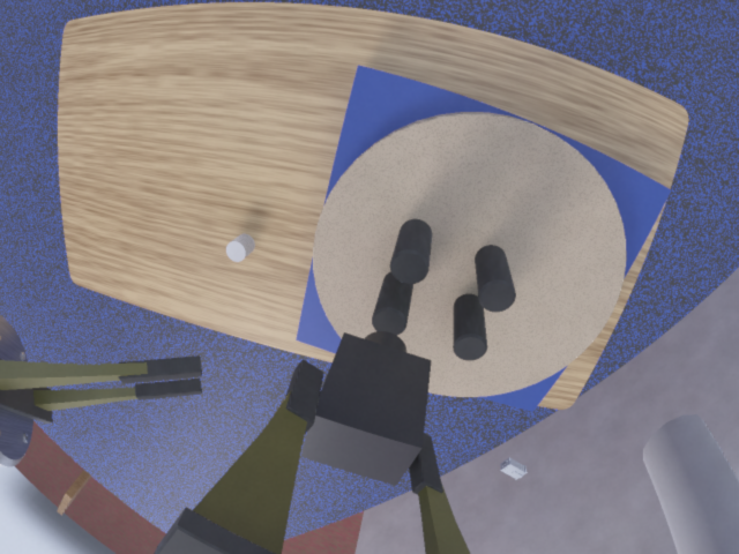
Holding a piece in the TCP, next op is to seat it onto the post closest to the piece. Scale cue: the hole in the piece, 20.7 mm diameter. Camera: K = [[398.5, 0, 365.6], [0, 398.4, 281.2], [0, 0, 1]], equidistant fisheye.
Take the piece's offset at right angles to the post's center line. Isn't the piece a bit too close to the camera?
No
